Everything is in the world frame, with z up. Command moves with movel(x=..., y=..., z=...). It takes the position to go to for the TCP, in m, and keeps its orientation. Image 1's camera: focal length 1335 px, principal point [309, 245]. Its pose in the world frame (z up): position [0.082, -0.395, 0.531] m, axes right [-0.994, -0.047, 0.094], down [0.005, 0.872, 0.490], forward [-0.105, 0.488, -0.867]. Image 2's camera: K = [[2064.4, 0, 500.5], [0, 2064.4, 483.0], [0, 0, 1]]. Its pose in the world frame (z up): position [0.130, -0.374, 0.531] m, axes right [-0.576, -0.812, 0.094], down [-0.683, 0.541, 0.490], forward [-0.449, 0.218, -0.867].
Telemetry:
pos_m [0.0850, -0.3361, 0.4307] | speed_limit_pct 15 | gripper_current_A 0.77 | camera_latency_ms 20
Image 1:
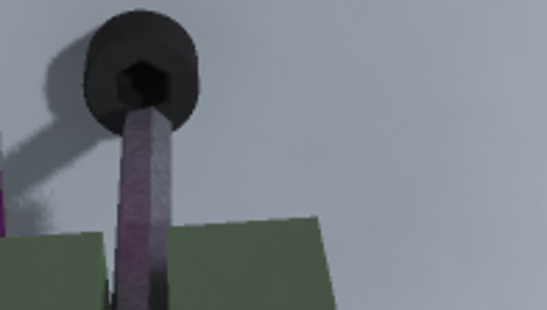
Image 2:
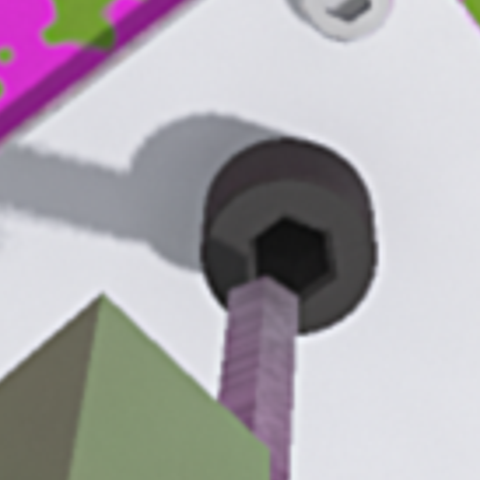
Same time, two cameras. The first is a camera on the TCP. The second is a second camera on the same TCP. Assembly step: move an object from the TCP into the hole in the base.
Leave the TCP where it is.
movel(x=0.0850, y=-0.3361, z=0.4307)
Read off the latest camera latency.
20 ms
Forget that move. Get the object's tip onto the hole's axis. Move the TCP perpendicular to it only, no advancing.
movel(x=0.0856, y=-0.3389, z=0.4307)
